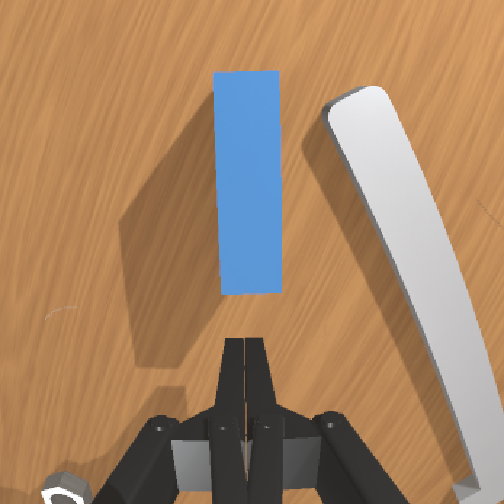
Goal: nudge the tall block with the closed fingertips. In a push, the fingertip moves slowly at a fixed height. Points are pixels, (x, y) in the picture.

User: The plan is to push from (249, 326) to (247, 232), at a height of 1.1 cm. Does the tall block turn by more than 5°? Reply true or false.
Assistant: false
